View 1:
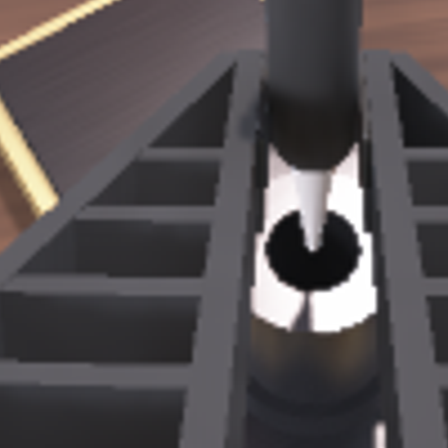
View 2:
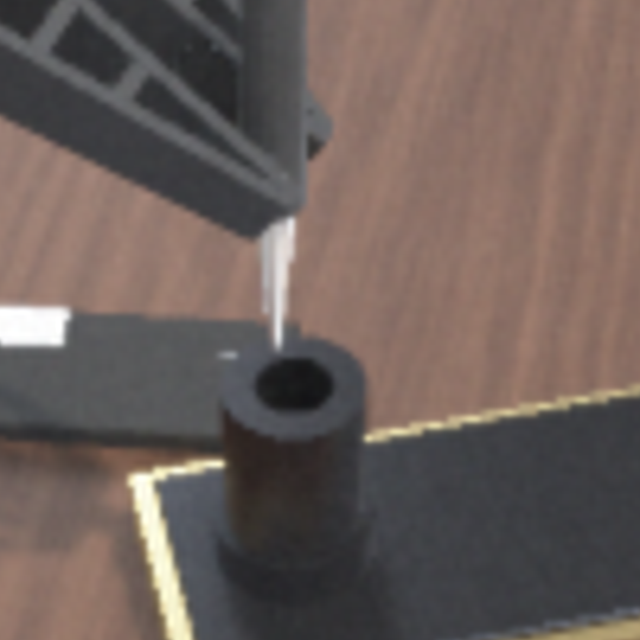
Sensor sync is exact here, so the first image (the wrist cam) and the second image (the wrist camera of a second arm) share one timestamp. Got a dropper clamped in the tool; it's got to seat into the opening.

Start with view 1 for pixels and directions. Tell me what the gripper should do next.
Shift the dropper 3 mm farther from the camera. Then slide it straight in.
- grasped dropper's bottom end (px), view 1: (313, 246)
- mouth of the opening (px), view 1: (313, 249)
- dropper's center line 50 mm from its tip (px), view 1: (313, 9)
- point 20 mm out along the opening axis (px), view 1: (313, 174)
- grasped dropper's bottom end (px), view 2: (275, 345)
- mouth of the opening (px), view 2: (294, 385)
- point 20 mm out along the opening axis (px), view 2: (294, 283)
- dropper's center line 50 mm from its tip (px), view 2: (273, 58)
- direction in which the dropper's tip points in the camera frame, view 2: [0.09, 0.65, 0.75]
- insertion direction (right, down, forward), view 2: [0.09, 0.65, 0.75]
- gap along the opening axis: 7 mm
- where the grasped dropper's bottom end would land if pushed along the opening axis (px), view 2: (275, 381)
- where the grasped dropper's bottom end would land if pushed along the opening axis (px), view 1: (313, 271)
